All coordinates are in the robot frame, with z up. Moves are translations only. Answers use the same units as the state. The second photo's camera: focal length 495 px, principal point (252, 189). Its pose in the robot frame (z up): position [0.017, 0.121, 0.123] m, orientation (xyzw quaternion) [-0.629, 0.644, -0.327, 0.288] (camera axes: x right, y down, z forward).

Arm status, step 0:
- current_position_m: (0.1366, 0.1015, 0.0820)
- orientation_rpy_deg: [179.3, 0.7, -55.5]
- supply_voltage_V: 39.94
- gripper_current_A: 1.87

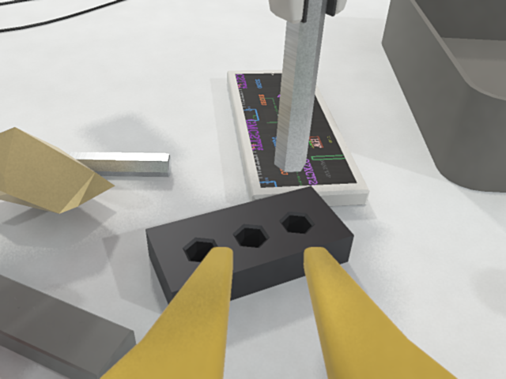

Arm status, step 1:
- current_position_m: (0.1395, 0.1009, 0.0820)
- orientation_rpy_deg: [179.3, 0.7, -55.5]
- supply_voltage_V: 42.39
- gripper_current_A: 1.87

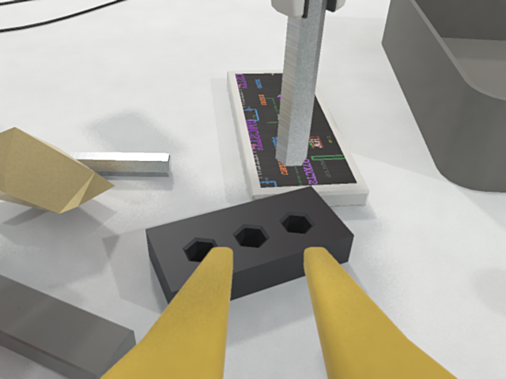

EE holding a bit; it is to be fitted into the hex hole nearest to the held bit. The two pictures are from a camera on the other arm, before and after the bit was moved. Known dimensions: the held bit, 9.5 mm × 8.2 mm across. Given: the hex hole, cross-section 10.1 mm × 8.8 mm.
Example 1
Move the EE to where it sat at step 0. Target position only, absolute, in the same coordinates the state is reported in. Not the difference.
(0.1366, 0.1015, 0.0820)
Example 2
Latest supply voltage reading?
42.39 V
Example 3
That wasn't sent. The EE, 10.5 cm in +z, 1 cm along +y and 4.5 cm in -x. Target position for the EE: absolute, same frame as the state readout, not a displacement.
(0.0945, 0.1109, 0.1870)
